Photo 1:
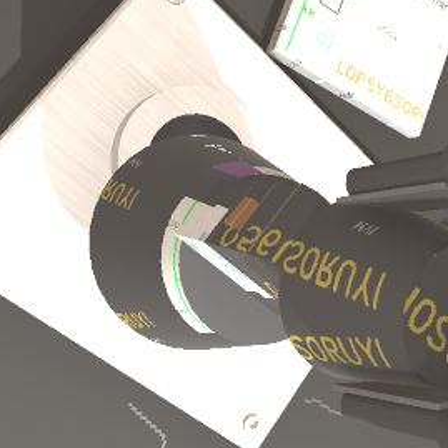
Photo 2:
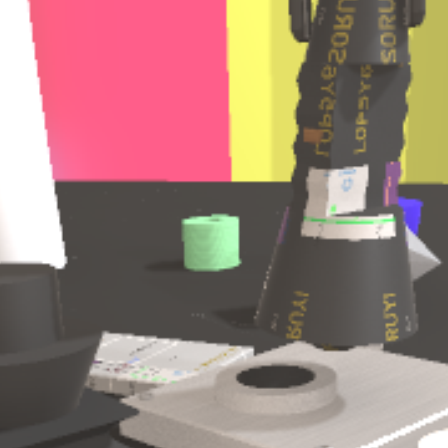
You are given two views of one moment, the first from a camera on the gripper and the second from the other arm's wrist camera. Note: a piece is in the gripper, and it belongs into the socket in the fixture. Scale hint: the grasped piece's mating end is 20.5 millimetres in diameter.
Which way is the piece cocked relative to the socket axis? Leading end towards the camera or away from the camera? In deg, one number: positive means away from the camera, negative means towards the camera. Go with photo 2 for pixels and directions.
1
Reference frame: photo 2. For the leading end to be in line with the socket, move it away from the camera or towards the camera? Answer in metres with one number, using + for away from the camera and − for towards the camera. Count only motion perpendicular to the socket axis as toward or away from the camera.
0.0054
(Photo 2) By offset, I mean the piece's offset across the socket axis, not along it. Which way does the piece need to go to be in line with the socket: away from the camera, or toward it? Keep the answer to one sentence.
It needs to go away from the camera.
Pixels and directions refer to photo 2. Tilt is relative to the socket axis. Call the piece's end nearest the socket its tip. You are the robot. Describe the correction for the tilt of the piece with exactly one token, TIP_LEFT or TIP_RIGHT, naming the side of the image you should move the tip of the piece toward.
TIP_RIGHT
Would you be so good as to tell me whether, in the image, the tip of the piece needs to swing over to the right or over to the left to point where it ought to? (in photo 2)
It needs to swing 4° over to the right.
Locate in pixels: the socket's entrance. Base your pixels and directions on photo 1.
(199, 166)
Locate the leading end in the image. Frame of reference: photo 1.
(194, 241)
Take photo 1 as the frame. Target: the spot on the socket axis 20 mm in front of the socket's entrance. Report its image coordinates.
(238, 160)
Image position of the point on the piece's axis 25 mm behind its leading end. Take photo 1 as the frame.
(244, 255)
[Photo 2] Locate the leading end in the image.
(333, 345)
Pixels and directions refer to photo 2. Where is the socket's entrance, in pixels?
(275, 376)
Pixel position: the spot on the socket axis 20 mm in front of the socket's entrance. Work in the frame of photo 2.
(274, 300)
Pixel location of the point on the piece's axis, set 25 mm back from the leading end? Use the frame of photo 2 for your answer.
(341, 244)
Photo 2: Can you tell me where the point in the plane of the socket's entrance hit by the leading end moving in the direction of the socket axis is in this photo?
(333, 381)
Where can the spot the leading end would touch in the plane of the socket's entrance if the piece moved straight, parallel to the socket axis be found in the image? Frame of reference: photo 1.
(177, 240)
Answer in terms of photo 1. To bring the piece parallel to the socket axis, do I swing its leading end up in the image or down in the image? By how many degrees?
4° down
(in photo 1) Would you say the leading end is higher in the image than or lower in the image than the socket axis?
Lower
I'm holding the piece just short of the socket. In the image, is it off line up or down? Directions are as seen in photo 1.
down
